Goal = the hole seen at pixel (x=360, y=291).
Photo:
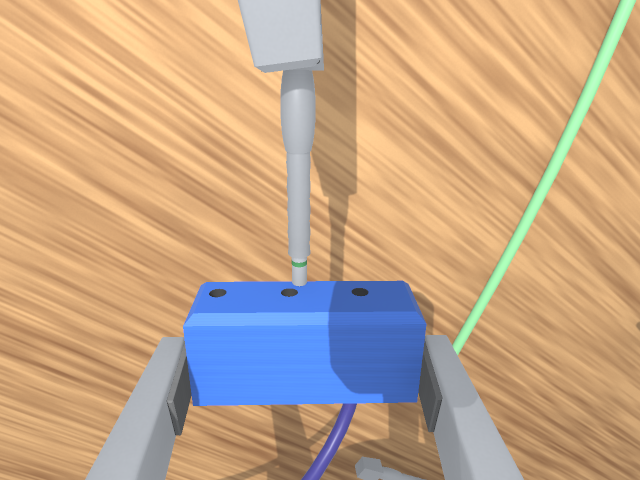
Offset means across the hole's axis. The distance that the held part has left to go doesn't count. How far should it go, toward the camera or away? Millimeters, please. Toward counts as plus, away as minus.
+4.3 mm
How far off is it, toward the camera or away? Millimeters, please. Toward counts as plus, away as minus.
-4.3 mm
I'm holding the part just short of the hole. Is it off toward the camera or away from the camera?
It's off away from the camera.
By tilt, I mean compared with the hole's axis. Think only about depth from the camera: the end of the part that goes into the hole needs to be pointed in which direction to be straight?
Toward the camera
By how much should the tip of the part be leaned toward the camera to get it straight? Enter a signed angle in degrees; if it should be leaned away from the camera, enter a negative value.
3°
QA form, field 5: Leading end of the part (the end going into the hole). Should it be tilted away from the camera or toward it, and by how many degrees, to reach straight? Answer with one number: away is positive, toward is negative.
-3°
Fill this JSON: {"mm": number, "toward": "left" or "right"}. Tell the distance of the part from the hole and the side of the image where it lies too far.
{"mm": 17.6, "toward": "left"}
